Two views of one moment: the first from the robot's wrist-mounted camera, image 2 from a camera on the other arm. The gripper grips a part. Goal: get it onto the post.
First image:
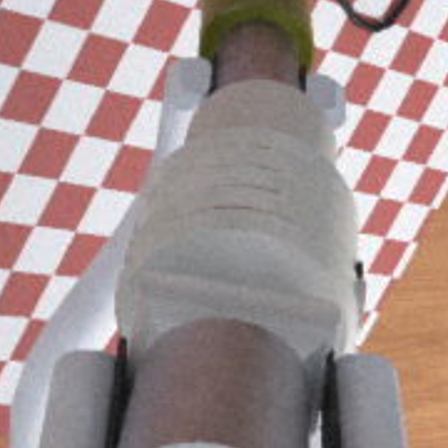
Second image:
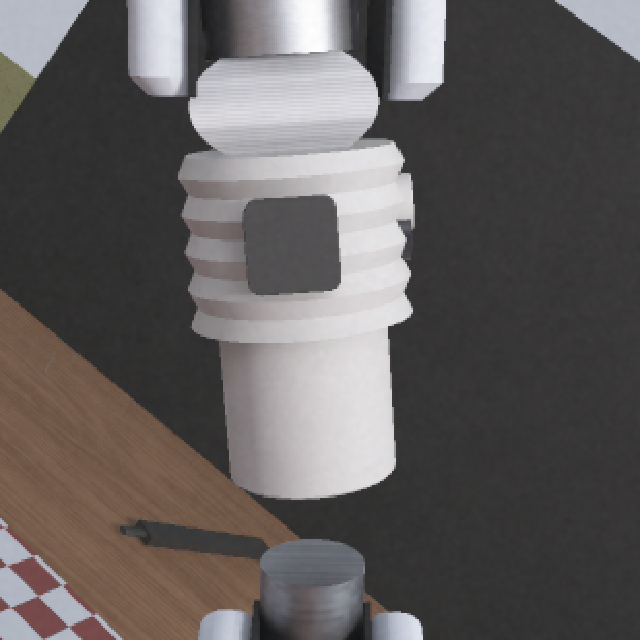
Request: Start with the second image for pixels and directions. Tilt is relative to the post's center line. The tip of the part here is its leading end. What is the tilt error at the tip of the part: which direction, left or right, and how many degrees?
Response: Right, 5.3°

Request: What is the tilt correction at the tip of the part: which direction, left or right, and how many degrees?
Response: Left, 5.3°

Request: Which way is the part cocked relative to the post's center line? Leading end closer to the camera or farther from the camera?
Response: Closer

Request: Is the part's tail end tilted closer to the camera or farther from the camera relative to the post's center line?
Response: Farther

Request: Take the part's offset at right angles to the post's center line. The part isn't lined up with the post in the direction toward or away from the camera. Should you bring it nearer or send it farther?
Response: Nearer

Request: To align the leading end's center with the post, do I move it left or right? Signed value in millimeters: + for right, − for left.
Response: 0.2

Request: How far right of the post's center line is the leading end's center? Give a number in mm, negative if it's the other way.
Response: -0.2
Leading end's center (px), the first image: [261, 147]
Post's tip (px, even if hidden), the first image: [257, 129]
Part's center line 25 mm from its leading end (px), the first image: [244, 255]
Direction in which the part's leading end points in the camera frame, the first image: [0.07, -0.34, 0.94]
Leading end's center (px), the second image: [313, 469]
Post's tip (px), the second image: [312, 562]
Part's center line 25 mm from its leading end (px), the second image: [298, 263]
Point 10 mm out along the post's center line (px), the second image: [314, 483]
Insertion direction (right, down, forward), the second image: [-0.03, 0.97, 0.23]
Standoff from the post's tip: 10.2 mm
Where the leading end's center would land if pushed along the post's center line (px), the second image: [312, 547]
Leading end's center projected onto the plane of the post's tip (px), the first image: [260, 106]

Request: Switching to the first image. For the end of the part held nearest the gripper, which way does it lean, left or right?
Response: left

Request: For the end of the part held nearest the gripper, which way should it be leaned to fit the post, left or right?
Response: right
